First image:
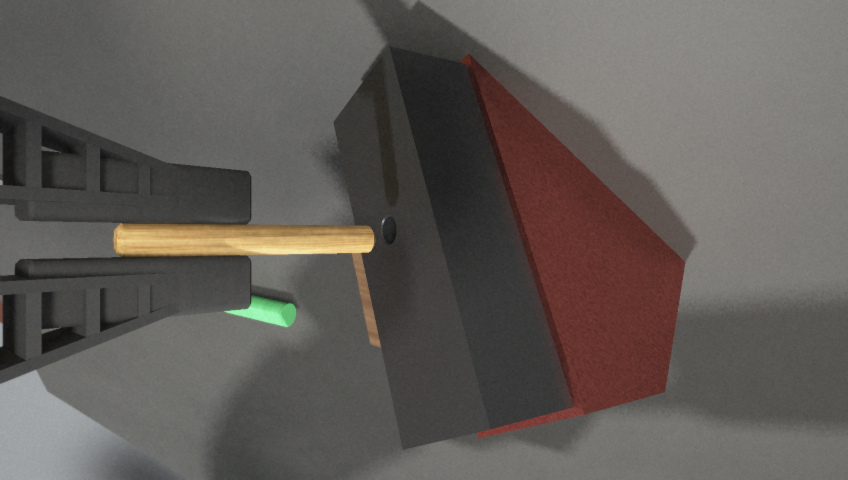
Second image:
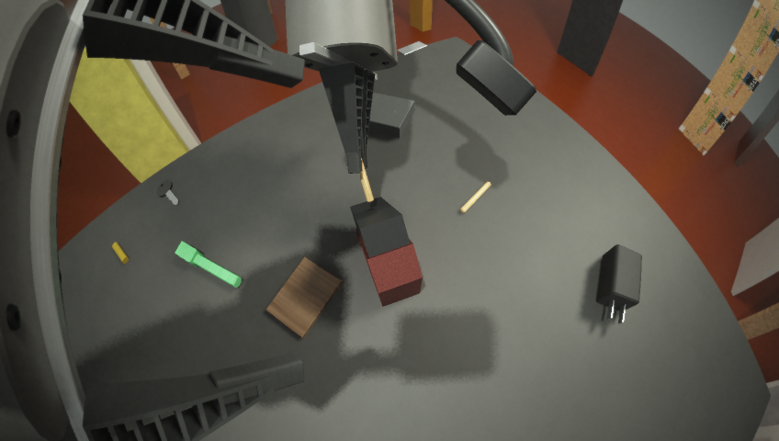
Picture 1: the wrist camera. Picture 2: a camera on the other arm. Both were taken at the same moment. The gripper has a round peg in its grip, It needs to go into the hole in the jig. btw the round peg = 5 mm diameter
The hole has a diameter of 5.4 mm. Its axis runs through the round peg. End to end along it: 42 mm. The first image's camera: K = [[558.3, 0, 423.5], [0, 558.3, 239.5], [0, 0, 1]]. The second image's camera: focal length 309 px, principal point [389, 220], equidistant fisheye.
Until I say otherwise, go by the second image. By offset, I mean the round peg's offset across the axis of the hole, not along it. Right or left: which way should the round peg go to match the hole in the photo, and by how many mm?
Left, 2.7 mm

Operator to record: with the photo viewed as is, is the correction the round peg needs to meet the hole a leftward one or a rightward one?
Leftward

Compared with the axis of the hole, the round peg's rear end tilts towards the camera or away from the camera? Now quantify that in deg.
0 degrees

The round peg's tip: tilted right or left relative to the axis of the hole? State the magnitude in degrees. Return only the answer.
0 degrees

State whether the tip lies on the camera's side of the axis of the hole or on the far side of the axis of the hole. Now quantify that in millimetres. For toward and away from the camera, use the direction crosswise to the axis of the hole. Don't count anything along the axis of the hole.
Camera's side, 2.8 mm
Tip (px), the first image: [370, 239]
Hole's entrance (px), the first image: [388, 229]
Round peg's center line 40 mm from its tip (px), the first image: [132, 240]
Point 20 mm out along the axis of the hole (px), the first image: [292, 229]
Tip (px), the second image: [370, 201]
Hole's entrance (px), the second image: [369, 209]
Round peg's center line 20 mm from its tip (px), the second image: [362, 174]
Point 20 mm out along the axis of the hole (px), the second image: [361, 183]
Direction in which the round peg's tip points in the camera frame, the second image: [0.27, 0.92, 0.27]
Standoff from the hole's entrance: 6.0 mm
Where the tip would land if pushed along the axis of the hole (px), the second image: [373, 209]
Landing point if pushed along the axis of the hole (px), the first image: [397, 239]
